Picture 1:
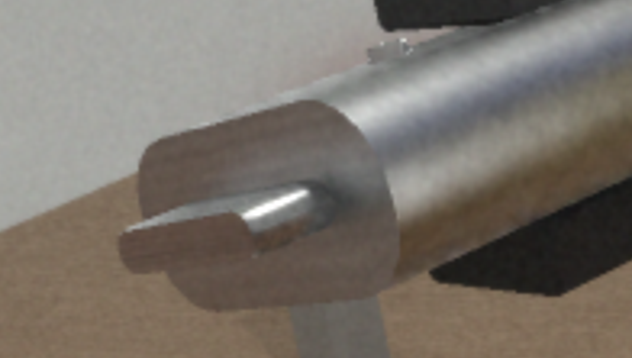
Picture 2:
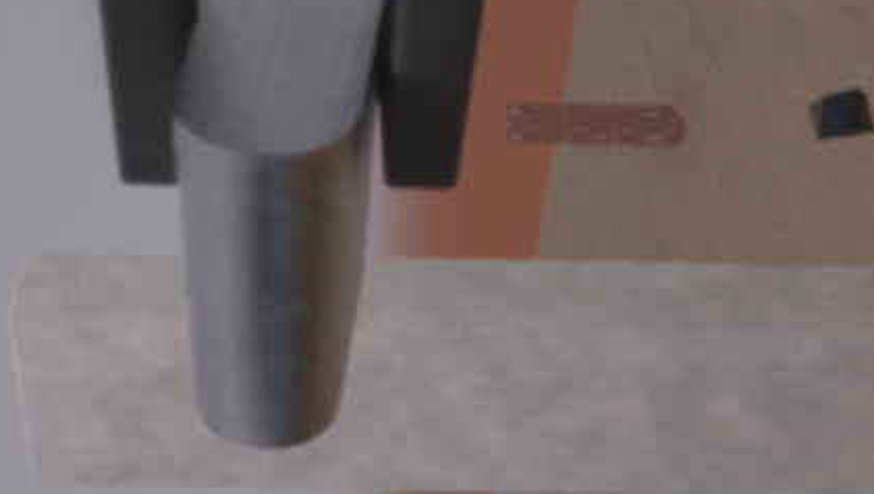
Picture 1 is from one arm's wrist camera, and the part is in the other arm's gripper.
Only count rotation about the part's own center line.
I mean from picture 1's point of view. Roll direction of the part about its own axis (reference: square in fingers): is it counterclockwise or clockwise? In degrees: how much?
counterclockwise, 9 deg

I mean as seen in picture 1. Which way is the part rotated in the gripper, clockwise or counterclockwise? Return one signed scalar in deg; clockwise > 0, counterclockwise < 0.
-9

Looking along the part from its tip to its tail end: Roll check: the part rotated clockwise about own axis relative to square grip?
no

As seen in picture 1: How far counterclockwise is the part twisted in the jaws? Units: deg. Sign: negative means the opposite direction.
+9
